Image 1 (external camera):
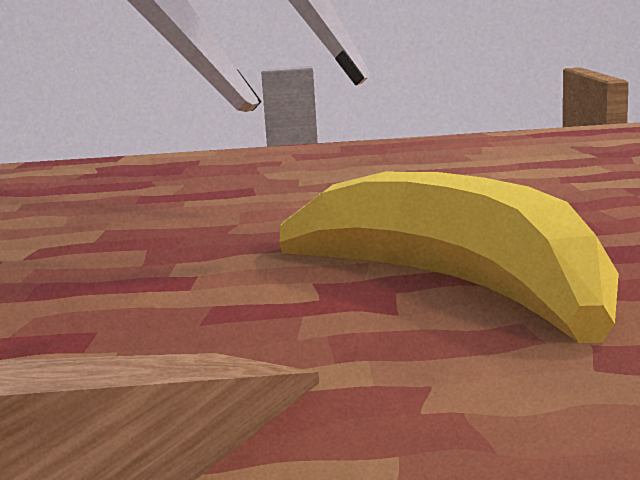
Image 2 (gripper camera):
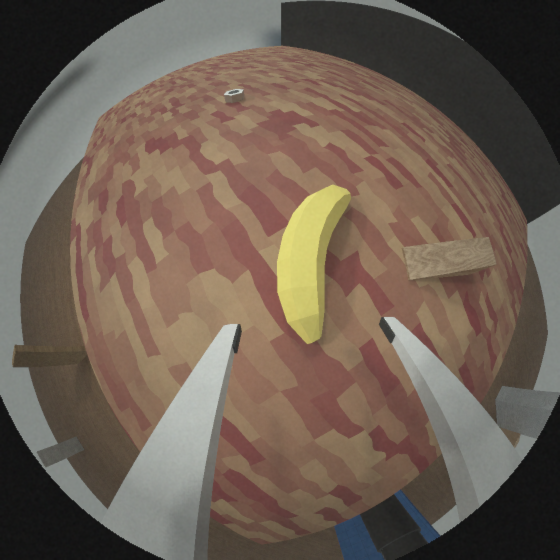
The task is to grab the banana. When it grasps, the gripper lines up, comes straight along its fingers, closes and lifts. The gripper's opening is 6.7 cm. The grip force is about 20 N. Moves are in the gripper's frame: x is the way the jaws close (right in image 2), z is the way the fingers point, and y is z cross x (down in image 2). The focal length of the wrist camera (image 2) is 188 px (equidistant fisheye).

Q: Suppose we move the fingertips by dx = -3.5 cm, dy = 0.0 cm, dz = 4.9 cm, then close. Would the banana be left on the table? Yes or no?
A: Yes
